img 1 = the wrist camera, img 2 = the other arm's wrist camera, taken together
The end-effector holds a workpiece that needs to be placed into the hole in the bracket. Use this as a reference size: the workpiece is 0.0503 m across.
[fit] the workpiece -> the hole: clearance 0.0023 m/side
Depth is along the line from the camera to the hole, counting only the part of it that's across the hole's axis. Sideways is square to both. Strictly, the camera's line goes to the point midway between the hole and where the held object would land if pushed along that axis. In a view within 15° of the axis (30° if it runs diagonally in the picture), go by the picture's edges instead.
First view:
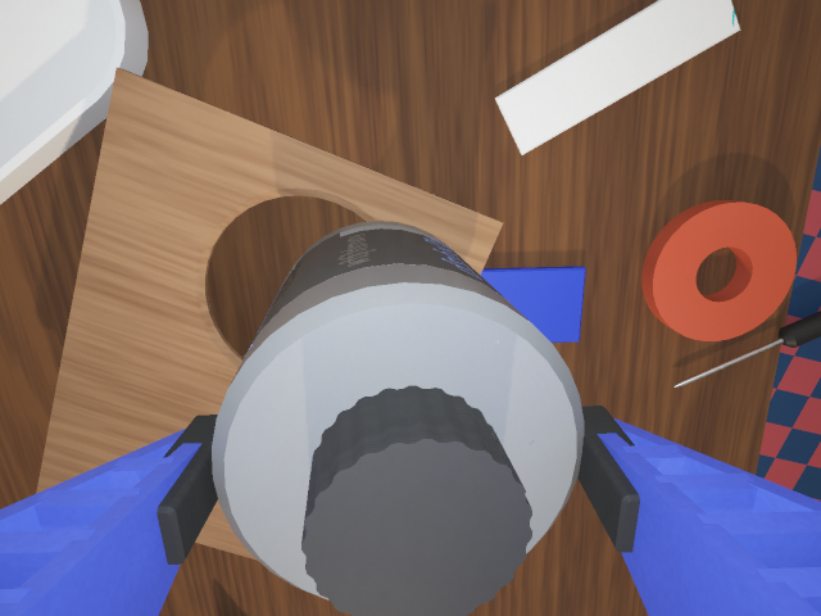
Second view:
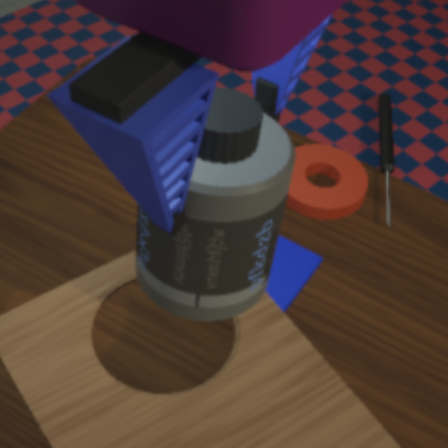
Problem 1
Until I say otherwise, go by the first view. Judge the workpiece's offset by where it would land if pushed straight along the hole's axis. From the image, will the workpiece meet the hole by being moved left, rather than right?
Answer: Yes
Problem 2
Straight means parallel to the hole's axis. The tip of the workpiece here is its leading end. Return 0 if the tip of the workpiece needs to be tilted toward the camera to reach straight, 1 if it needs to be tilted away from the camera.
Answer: 0
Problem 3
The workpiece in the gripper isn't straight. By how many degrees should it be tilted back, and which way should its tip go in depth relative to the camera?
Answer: 2°, tip toward the camera
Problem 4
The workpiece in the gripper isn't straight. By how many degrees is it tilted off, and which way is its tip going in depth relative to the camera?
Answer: 2°, tip away from the camera
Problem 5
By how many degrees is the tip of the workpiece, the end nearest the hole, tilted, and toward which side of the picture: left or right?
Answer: 5° to the left
